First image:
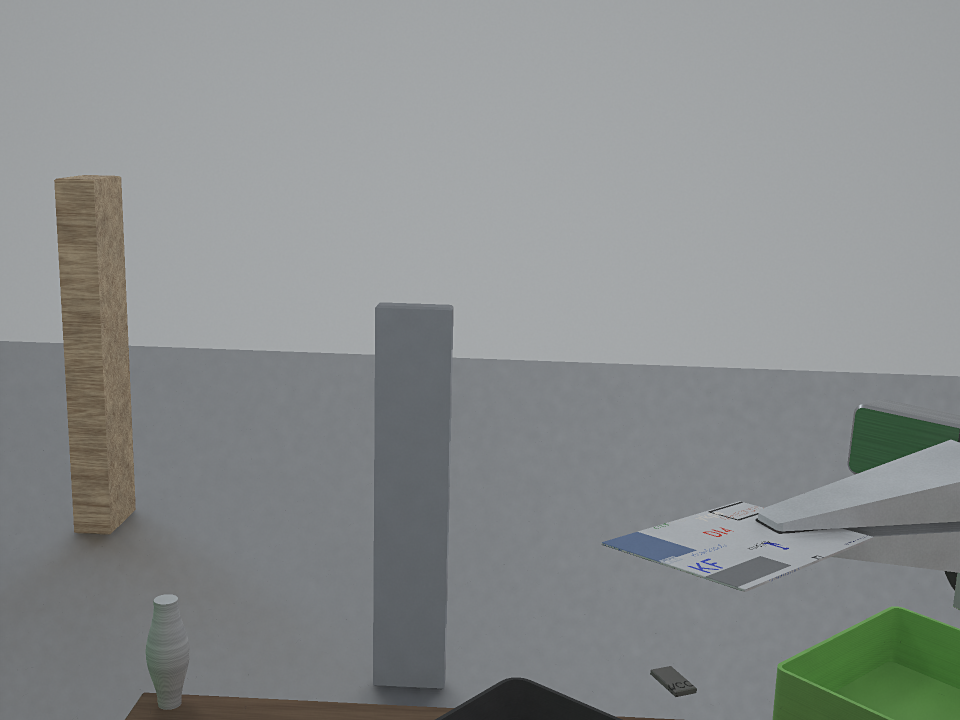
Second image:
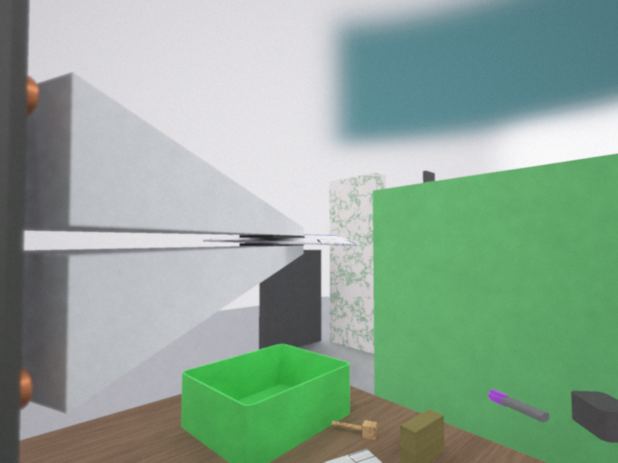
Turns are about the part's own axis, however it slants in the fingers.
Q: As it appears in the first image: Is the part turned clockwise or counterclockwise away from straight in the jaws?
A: Counterclockwise
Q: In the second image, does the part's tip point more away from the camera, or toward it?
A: Away
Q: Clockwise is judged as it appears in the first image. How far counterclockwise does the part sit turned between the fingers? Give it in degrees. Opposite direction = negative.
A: 2
